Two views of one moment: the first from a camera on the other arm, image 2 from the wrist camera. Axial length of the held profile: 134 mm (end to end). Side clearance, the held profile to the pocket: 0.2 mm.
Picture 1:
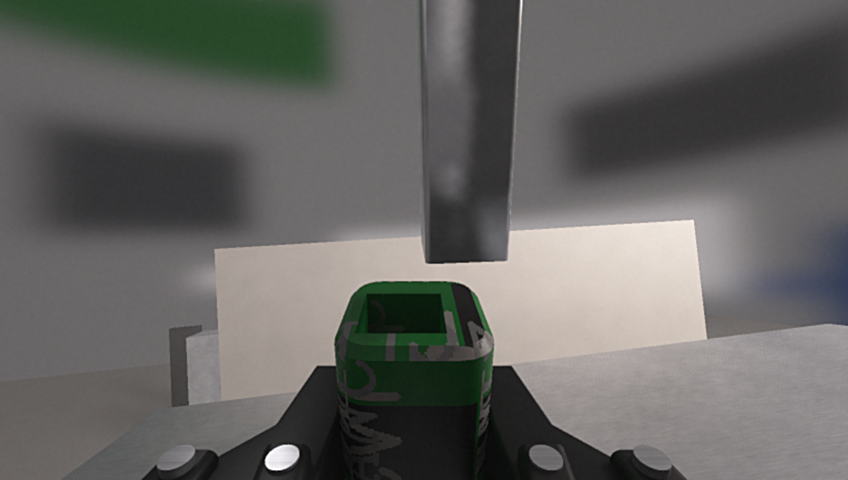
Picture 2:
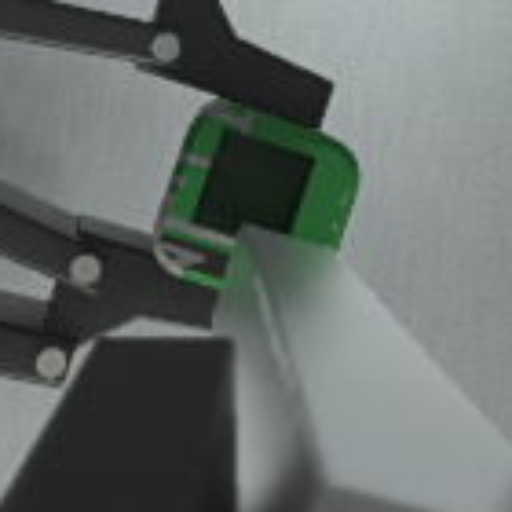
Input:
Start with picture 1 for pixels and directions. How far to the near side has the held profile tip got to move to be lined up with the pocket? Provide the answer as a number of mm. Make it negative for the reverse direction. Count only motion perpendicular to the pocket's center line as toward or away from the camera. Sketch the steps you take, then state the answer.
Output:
Tip at (461,249), pocket at (402,311)
Gap along the axis ≈ 9.9 mm
Pushed straight in, it lands at (459,295)
Its miss has a component of 17.5 px to the far side
Scale that way ≈ 2.32 px/mm
Offset = 17.5 / 2.32 = 7.5 mm
=> 7.5
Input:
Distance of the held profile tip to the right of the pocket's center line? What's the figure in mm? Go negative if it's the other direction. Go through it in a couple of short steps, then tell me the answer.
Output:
Tip at (461,249), pocket at (402,311)
Gap along the axis ≈ 9.9 mm
Pushed straight in, it lands at (459,295)
Its miss has a component of 56.2 px right
Scale that way ≈ 5.09 px/mm
Offset = 56.2 / 5.09 = 11.0 mm
=> 11.0
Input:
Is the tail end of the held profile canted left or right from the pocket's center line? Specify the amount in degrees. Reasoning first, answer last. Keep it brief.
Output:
Tip at (461,249)
30 mm back along its center line: (462,83)
If it were straight, that would be at (468,83)
The difference has a component of 5.3 px left
At about 5.87 px/mm, that's 5.3 / 5.87 = 0.9 mm
Its tail end leans asin(0.9 / 30) = 2° that way, so its tip points right
=> 2° left
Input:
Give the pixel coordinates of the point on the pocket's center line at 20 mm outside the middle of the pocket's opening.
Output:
(401,205)
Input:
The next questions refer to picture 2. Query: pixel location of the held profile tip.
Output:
(274,287)
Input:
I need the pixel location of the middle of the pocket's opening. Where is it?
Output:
(253,190)
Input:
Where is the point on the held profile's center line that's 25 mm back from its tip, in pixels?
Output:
(284,314)
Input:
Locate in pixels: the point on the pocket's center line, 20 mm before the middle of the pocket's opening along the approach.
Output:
(257,203)
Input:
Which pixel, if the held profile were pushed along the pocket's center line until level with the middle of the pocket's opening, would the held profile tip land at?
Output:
(271,277)
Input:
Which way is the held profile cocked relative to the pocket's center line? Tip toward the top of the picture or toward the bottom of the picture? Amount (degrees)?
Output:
2° down
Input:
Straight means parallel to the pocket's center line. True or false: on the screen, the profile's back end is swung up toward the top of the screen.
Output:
True
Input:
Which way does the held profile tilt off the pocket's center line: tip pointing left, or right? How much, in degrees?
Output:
1° left
